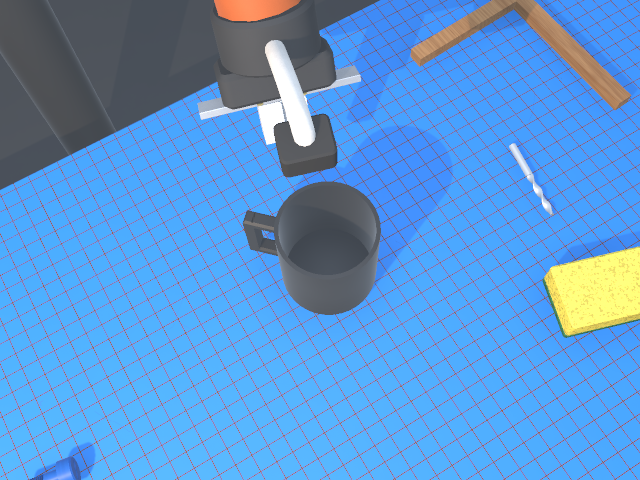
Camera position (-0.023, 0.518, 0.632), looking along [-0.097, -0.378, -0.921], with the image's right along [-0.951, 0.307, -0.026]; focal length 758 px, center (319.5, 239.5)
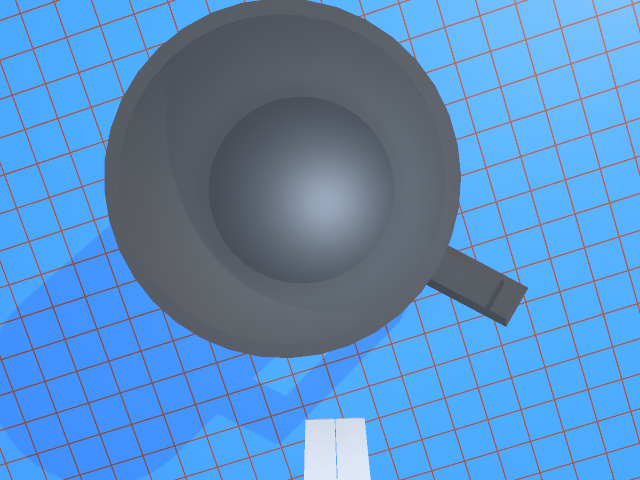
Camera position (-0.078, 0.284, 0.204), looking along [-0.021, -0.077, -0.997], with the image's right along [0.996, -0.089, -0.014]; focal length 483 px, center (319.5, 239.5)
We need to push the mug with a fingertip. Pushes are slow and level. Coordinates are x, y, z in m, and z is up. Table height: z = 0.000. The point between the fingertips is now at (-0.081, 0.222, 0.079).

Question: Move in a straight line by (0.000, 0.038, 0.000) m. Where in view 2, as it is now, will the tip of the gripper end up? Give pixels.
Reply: (323, 292)

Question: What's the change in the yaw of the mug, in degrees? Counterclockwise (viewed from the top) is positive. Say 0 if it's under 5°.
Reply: 0

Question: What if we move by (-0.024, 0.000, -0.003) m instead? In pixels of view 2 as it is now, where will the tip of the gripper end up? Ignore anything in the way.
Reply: (247, 435)

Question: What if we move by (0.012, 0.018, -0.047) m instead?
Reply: (362, 319)

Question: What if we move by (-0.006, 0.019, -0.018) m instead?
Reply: (310, 345)

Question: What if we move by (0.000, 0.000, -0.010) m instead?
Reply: (334, 416)

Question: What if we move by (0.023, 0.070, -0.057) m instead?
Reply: (378, 174)

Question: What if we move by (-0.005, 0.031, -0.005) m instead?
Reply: (306, 317)
